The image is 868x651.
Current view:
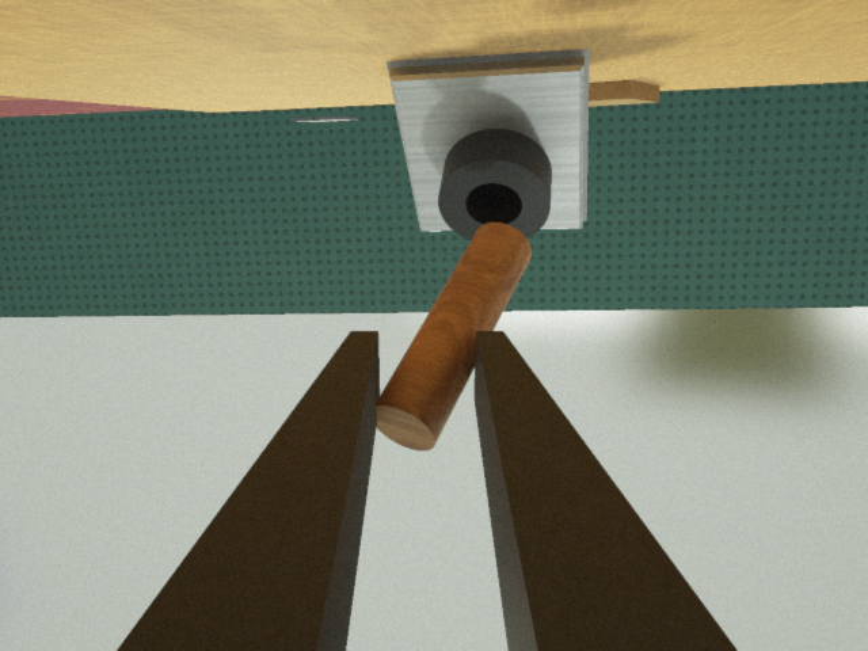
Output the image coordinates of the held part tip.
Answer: [503, 245]
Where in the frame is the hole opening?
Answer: [493, 205]
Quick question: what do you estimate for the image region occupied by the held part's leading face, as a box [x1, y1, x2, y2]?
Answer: [475, 222, 531, 267]
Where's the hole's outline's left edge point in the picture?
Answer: [465, 202]
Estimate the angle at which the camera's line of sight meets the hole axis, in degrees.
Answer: 41
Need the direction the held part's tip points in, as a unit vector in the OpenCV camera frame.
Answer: [0.42, -0.71, 0.56]
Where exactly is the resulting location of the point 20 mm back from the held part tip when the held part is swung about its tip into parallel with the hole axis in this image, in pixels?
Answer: [496, 315]
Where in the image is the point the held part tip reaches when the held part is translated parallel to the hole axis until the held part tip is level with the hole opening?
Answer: [508, 197]
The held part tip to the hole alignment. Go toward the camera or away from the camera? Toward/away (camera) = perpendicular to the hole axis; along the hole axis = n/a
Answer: away
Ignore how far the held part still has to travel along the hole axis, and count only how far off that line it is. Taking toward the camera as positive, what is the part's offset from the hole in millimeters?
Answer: 2.9 mm
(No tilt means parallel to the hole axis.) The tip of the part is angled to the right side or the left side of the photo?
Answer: It is angled to the right side.
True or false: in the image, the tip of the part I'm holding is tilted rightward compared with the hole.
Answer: True
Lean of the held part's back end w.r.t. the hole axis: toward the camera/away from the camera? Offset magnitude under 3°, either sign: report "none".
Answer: none
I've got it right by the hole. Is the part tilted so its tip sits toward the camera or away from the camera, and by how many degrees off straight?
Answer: Tip toward the camera, 2°
